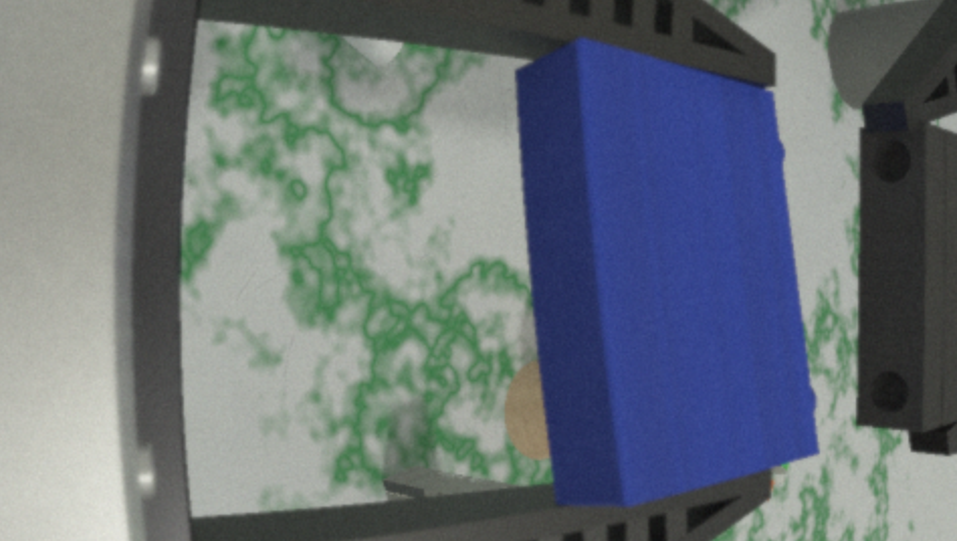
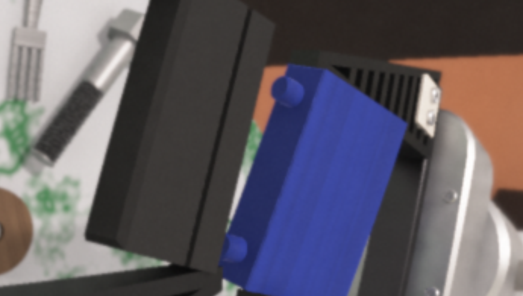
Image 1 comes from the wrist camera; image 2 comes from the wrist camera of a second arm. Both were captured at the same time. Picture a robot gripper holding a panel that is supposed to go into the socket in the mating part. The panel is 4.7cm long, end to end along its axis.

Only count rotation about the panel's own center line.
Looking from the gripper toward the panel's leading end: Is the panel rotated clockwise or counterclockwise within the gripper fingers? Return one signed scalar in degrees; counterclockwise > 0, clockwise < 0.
+9
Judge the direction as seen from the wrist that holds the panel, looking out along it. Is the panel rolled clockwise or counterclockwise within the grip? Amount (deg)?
9° counterclockwise
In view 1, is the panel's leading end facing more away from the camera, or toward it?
away
